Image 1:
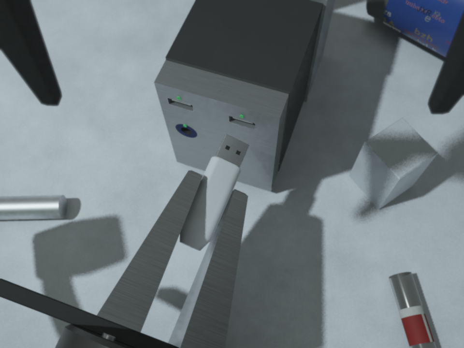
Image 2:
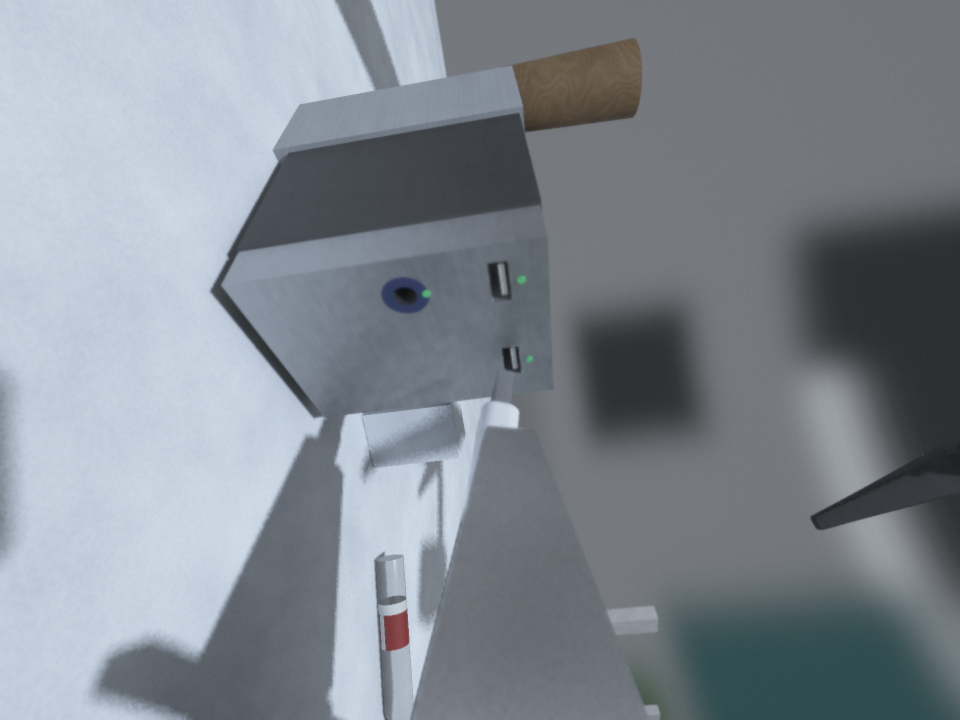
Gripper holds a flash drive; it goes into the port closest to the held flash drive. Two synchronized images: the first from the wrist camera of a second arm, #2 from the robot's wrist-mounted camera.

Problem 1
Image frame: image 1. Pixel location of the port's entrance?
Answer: (242, 122)
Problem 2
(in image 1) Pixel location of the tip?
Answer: (236, 140)
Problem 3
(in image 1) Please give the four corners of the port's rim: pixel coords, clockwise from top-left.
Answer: (228, 115), (255, 123), (255, 129), (229, 121)
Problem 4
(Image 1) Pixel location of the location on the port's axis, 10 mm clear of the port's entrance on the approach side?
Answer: (234, 140)
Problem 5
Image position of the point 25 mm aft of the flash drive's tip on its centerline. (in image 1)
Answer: (215, 189)
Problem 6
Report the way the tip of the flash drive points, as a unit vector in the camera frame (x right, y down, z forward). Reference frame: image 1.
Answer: [0.39, -0.89, 0.23]
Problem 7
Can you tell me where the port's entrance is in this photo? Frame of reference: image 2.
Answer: (511, 360)
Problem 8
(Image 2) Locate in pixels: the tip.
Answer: (502, 383)
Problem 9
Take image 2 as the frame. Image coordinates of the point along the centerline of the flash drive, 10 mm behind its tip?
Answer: (498, 411)
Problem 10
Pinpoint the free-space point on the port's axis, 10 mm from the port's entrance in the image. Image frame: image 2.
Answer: (514, 387)
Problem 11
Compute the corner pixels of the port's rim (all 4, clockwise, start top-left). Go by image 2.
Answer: (500, 348), (518, 345), (521, 372), (505, 374)
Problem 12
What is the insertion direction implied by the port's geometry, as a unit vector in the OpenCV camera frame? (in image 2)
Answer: [-0.05, -0.76, 0.65]
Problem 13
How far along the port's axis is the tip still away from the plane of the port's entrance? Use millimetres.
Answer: 7.9 mm
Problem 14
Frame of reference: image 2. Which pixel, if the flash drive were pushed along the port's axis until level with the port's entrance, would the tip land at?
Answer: (500, 362)
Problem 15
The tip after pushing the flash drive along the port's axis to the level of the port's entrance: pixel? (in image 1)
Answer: (242, 126)
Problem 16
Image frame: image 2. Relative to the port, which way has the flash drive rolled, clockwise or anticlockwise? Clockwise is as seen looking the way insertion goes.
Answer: clockwise
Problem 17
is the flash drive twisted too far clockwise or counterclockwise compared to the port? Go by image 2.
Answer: clockwise
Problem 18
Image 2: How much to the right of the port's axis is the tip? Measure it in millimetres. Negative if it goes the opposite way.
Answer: -3.4
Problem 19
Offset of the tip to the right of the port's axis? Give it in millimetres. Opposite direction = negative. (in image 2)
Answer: -3.4
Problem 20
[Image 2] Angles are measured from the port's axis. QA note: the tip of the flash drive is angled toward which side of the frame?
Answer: Right
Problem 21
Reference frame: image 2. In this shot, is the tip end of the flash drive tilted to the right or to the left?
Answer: It's tilted to the right.
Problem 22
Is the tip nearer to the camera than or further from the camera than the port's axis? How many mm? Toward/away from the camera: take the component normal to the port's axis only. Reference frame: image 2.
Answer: 0.4 mm further
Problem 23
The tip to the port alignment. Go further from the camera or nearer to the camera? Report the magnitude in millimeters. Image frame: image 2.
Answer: 0.4 mm nearer
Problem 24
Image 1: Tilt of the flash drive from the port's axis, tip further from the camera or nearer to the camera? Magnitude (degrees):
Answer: 10° nearer
